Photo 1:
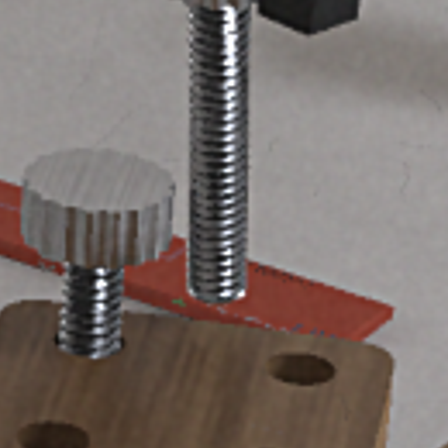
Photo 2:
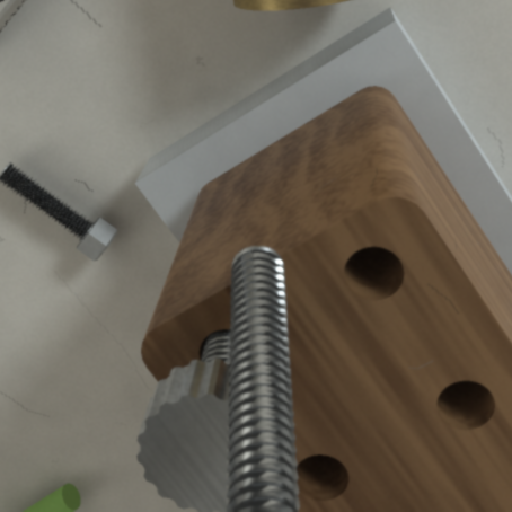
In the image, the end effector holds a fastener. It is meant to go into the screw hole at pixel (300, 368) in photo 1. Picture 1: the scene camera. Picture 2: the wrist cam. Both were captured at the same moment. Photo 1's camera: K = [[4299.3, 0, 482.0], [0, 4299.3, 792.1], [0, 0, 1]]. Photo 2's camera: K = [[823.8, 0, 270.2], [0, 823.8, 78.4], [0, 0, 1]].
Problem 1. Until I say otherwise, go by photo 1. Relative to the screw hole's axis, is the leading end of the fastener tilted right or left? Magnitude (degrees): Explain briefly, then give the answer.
Leading end at (216, 287)
30 mm back along its center line: (219, 98)
If it were straight, that would be at (232, 74)
The difference has a component of 11.0 px left
At about 7.93 px/mm, that's 11.0 / 7.93 = 1.4 mm
Its rear end leans asin(1.4 / 30) = 3° that way, so its leading end points right
Answer: right, 3°

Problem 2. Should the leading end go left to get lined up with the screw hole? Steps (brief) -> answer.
Leading end at (216, 287), screw hole at (300, 368)
Gap along the axis ≈ 3.9 mm
Pushed straight in, it lands at (214, 314)
Its miss has a component of 90.0 px left
Scale that way ≈ 7.71 px/mm
Offset = 90.0 / 7.71 = 11.7 mm
Answer: no

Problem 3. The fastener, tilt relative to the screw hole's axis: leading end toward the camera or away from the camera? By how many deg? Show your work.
If it were straight, the fastener would be seen about 64° from end-on
It's seen about 52° from end-on
Its rear end leans 64 - 52 = 12° toward the camera, so its leading end points away from the camera
Answer: away, 12°

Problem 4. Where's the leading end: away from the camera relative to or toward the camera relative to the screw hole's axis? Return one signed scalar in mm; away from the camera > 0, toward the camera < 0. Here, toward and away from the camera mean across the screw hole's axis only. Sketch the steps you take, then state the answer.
Photo 1: leading end at (216, 287), screw hole at (300, 368)
Photo 2: leading end at (257, 265), screw hole at (373, 273)
Let g be the gap along the axis, d the offset away from photo 1's camera, and s the offset to the right in photo 1
s ≈ -11.7 mm
In photo 1 it looks 9.5 mm out along the axis: 0.89 g + 0.45 d + 0.01 s = 9.5
In photo 2 it looks -2.5 mm out along the axis: 0.49 g - 0.74 d - 0.47 s = -2.5
Solving: g = 4.0 mm, d = 13.5 mm
Answer: +13.5

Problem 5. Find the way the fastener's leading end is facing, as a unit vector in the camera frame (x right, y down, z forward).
[-0.05, 0.71, 0.70]

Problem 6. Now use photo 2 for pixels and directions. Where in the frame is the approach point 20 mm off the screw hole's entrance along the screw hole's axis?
(381, 350)

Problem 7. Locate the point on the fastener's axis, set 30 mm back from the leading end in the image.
(261, 433)

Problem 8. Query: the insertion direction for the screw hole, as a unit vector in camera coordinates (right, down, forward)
[0.07, -0.27, 0.96]

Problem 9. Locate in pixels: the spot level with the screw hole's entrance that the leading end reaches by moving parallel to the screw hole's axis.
(259, 252)

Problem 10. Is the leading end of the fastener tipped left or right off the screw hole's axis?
left

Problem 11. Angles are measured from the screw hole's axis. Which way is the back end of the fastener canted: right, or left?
It's canted right.
